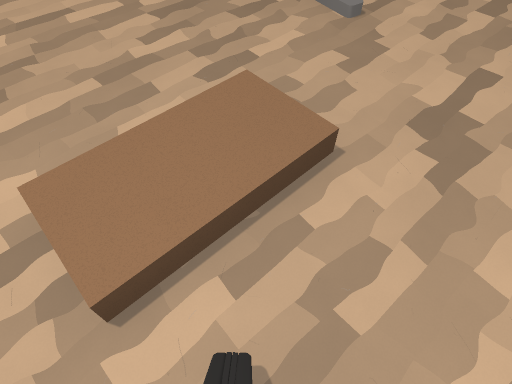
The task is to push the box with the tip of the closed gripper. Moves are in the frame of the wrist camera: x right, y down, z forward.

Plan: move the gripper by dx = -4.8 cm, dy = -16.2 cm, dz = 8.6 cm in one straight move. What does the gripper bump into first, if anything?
Nothing
